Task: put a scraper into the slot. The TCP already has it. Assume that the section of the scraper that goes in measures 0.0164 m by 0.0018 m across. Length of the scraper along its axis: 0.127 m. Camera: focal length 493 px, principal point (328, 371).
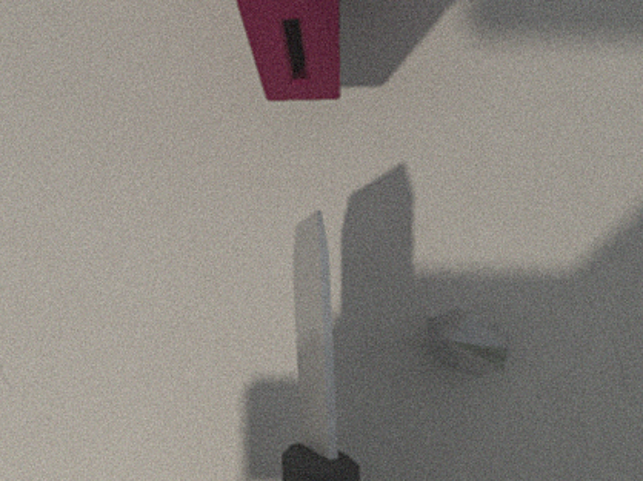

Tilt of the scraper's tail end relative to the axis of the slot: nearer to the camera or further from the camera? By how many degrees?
4° further
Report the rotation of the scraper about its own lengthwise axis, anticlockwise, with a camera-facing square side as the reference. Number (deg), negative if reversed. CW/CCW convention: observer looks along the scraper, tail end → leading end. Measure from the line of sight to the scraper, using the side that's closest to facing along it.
-20
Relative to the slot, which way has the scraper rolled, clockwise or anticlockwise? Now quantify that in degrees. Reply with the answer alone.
24° clockwise
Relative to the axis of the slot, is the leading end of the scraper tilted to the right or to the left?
Left
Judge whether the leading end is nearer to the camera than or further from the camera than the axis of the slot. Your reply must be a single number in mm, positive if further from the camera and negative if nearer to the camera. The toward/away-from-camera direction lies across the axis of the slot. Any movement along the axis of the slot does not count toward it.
7.0
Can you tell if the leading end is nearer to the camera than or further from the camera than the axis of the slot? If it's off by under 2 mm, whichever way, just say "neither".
Further
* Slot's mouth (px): (296, 55)
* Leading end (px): (307, 218)
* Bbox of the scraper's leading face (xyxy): [295, 210, 321, 225]
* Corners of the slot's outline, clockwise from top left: (281, 21), (298, 21), (307, 82), (293, 82)
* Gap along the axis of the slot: 27.6 mm
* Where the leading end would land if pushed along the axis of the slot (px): (307, 78)
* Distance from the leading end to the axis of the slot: 7.4 mm
